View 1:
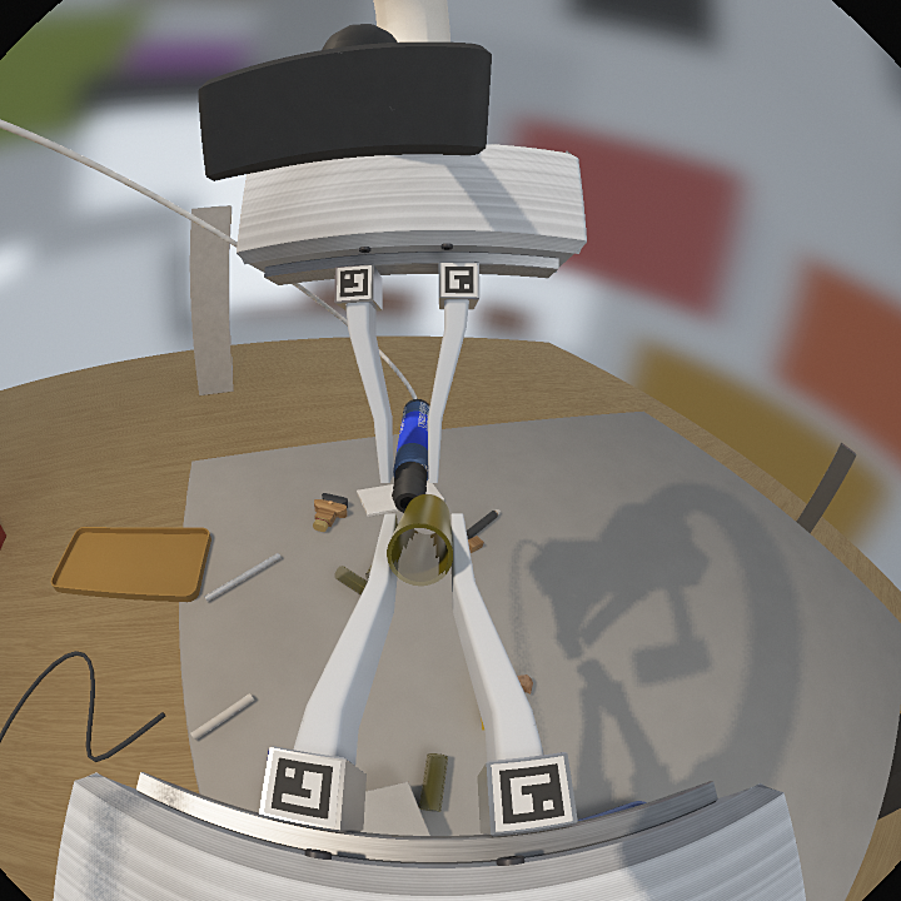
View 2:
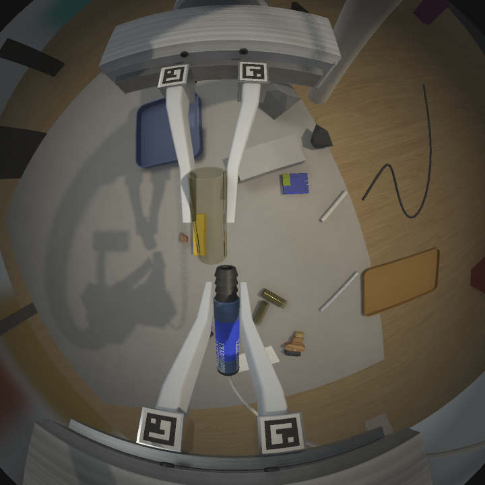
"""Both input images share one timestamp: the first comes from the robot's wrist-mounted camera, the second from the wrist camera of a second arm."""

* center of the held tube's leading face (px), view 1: [427, 515]
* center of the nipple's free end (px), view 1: [408, 503]
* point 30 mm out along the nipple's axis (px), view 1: [403, 556]
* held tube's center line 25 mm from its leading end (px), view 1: [424, 530]
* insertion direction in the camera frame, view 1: [-0.02, -0.58, 0.82]
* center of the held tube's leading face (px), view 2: [212, 254]
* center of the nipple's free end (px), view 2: [226, 267]
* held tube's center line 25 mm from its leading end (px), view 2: [209, 220]
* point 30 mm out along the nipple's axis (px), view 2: [226, 220]
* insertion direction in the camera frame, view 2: [-0.01, 0.98, 0.19]
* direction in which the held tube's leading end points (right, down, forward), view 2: [-0.03, 0.74, 0.67]
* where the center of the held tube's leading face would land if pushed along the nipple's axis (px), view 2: [212, 267]
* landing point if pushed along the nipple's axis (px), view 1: [427, 501]

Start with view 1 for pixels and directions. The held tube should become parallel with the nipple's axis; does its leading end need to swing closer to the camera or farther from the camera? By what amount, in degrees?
31° closer

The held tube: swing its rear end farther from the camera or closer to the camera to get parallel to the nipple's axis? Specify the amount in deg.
31° farther

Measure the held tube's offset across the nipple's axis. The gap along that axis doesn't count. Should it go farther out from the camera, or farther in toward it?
Farther out from the camera, 2 mm.

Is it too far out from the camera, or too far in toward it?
Too far in toward the camera, 2 mm.

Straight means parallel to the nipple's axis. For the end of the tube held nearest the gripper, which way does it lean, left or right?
left

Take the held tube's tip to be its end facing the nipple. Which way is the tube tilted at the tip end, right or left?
Right

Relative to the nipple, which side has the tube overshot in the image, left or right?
Right

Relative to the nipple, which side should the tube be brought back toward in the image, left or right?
Left
